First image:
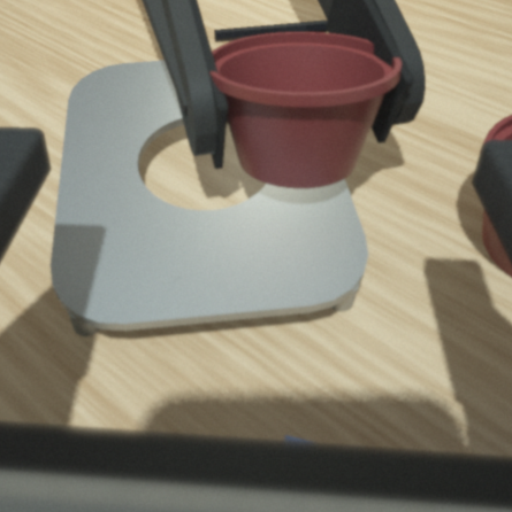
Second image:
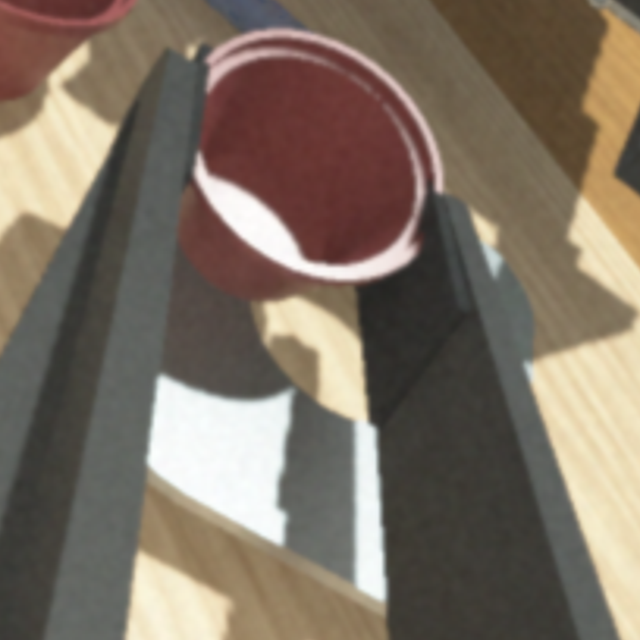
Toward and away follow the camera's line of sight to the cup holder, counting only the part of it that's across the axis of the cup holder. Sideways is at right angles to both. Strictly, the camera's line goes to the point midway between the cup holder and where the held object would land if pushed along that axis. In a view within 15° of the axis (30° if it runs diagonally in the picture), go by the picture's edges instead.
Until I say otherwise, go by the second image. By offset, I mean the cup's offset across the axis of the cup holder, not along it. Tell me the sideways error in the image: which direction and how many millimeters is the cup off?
Left, 18.3 mm
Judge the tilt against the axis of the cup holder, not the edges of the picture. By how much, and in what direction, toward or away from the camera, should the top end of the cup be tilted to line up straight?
16° away from the camera
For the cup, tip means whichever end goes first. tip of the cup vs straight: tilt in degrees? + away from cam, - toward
+16°
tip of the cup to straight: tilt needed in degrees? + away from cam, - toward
-16°
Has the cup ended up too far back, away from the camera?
Yes
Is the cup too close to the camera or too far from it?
Too far
